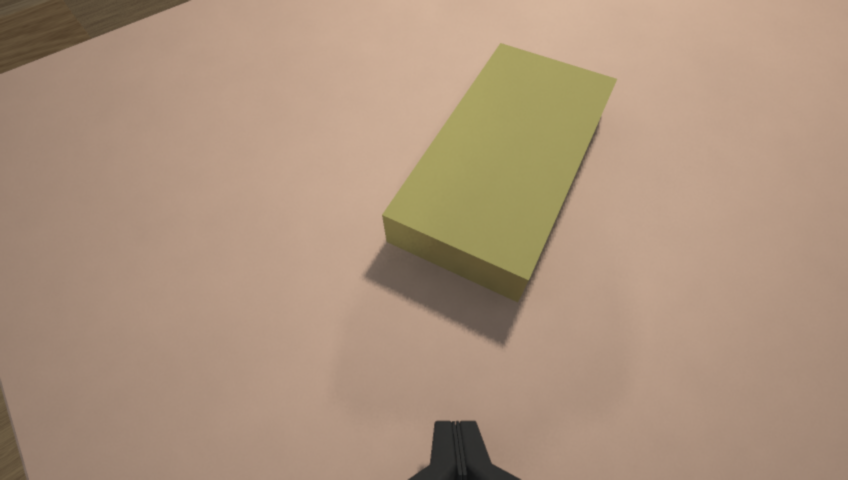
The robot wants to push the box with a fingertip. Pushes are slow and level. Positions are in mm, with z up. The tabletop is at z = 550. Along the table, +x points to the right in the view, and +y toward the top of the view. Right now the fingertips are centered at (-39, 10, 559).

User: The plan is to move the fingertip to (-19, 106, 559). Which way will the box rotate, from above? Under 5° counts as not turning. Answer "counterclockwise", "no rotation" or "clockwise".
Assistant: no rotation

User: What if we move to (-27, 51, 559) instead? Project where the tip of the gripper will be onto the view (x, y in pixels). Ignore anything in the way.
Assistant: (479, 334)

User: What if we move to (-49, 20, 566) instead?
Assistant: (427, 413)
